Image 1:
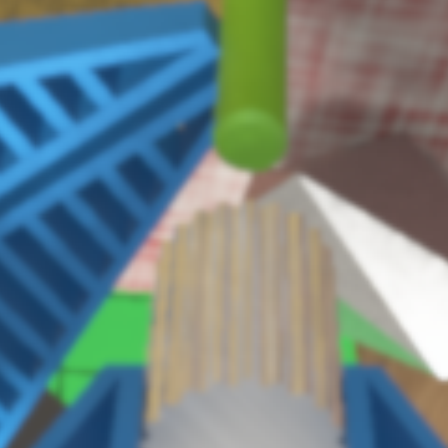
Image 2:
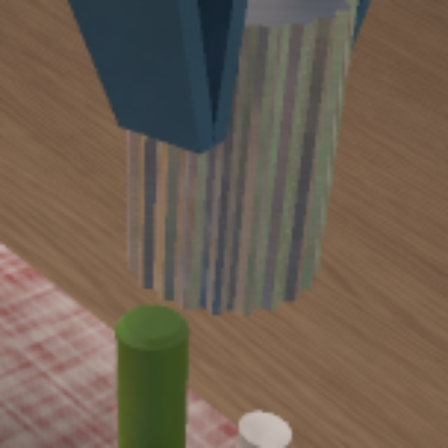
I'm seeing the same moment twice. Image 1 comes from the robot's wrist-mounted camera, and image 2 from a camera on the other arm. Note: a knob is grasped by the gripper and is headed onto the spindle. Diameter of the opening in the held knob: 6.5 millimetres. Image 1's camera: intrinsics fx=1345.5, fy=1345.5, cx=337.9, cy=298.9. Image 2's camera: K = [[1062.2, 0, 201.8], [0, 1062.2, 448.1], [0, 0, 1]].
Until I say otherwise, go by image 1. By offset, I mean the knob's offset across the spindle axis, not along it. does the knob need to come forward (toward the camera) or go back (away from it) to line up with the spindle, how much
forward, 6.5 mm
